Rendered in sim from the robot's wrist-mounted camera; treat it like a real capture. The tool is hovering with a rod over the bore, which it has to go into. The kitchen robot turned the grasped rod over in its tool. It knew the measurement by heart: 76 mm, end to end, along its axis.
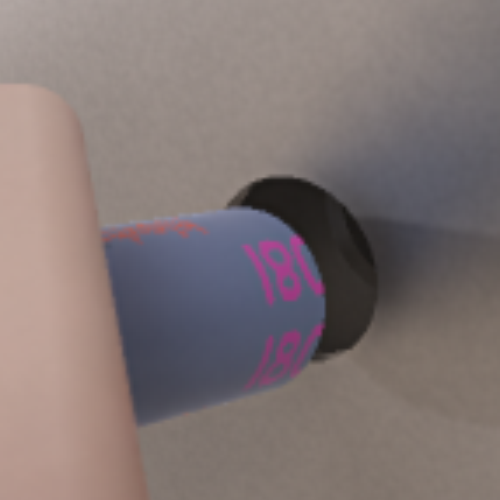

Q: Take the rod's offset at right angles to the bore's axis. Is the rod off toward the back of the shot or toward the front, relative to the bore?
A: Toward the back
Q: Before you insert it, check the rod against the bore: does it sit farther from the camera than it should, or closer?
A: Farther
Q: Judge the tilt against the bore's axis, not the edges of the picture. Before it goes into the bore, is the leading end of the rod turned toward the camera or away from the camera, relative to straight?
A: away
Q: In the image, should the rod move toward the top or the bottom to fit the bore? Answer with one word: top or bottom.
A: top
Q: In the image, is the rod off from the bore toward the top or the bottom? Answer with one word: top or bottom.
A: bottom
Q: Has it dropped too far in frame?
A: Yes
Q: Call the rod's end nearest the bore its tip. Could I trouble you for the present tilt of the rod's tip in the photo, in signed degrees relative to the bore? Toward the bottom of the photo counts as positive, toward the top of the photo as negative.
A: +8.4°
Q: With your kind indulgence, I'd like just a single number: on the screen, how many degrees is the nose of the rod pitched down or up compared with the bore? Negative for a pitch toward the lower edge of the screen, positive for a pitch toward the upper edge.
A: -8.4°
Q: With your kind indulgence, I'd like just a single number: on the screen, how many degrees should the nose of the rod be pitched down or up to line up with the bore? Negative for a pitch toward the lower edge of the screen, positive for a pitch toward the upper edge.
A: +8.4°
